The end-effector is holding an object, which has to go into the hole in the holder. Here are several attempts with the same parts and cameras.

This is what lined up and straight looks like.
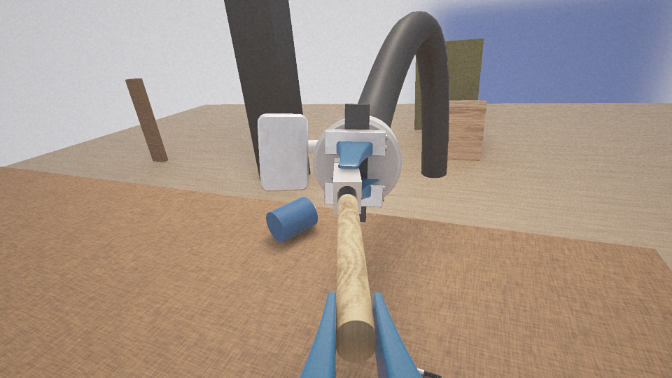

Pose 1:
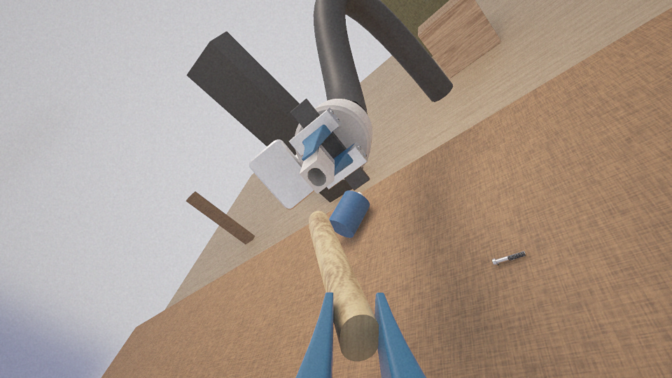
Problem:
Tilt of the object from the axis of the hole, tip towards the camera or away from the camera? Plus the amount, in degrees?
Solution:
Away, 8.5°

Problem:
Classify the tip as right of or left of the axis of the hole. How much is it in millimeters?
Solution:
Right, 4.6 mm

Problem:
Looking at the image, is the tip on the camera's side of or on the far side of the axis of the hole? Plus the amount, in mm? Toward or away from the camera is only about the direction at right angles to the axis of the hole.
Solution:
Far side, 4.6 mm

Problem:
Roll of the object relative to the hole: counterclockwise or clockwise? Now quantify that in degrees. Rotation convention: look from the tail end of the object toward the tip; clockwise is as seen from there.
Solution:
Clockwise, 39.2°

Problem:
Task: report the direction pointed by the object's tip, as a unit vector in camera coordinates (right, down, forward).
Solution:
[-0.16, -0.22, 0.96]

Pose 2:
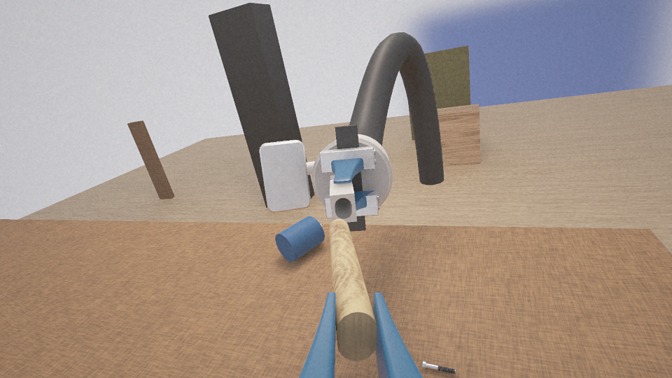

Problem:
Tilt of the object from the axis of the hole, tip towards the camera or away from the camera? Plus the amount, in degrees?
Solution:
Away, 6.2°

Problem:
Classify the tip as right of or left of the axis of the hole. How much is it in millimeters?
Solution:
Left, 3.4 mm

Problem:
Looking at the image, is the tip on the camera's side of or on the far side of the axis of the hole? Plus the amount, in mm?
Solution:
Camera's side, 0.6 mm

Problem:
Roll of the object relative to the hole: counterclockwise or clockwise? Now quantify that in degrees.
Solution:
Clockwise, 6.2°

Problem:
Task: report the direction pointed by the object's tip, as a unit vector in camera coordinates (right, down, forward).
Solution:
[-0.04, -0.16, 0.99]

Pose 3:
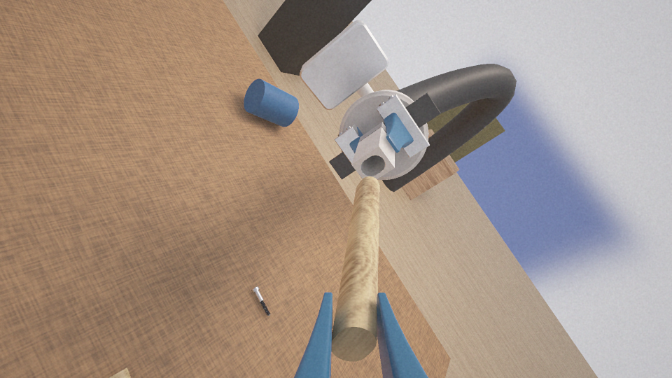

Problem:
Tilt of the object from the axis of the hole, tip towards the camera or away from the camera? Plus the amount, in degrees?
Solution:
Towards, 0.5°

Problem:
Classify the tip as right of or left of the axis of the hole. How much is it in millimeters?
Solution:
Left, 0.8 mm

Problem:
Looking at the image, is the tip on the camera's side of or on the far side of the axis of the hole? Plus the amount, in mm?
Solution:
Far side, 2.6 mm

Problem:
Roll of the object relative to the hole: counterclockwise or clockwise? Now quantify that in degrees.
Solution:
Counterclockwise, 21.6°

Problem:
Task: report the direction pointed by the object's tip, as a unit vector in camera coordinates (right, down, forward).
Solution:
[0.13, -0.44, 0.89]

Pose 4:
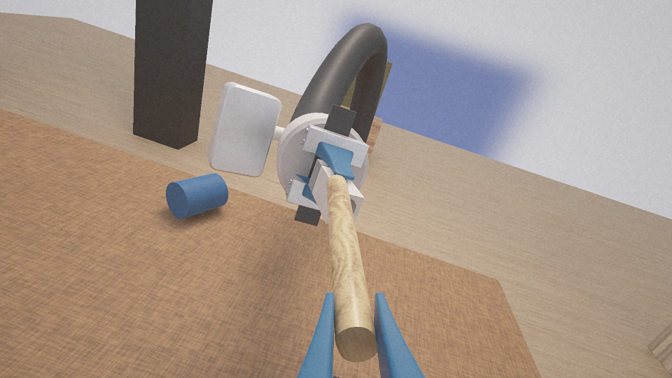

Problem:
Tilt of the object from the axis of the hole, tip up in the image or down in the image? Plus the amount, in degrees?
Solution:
Up, 3.0°

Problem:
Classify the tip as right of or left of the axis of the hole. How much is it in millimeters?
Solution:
Left, 4.5 mm

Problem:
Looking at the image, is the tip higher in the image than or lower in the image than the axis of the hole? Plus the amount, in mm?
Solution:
Higher, 14.5 mm

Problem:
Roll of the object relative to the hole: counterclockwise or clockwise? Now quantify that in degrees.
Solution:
Counterclockwise, 37.5°

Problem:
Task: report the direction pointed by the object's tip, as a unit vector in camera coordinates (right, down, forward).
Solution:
[-0.05, -0.45, 0.89]

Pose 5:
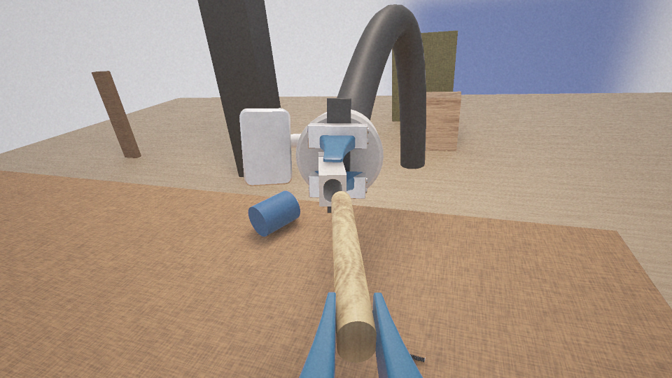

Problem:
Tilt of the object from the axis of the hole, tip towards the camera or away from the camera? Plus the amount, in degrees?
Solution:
Away, 0.4°

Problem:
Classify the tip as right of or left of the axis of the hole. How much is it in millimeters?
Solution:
Right, 3.4 mm

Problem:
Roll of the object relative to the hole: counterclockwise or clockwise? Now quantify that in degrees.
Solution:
Clockwise, 0.1°

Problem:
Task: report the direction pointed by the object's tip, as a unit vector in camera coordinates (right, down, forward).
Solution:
[-0.03, -0.34, 0.94]

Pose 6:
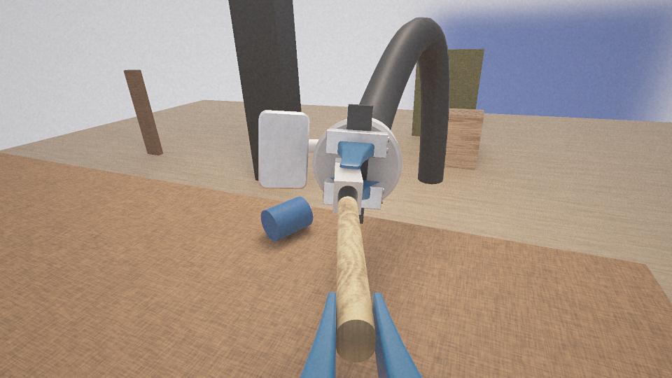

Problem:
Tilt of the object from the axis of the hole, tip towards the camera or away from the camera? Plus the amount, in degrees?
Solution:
Away, 0.5°

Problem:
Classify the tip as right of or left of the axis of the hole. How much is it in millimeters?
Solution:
Left, 0.4 mm

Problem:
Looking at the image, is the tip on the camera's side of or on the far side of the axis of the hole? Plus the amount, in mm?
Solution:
Far side, 1.9 mm

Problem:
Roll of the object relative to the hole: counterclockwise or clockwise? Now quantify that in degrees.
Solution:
Counterclockwise, 2.9°

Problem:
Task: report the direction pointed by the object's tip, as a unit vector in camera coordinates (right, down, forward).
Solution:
[0.01, -0.31, 0.95]

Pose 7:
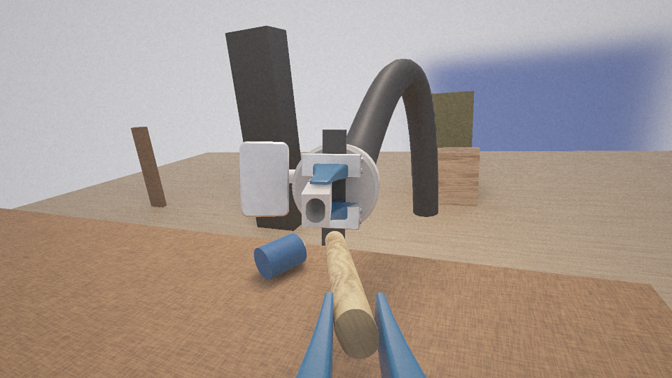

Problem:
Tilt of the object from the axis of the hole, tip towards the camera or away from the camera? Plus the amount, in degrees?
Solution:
Away, 6.4°

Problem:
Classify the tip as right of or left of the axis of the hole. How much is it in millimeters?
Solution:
Right, 13.3 mm

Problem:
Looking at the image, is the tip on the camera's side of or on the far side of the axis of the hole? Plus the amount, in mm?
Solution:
Far side, 12.7 mm

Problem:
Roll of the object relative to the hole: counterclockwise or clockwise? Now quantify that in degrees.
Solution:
Counterclockwise, 25.7°

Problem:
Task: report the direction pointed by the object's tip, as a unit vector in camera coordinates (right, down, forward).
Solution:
[-0.06, -0.08, 0.99]
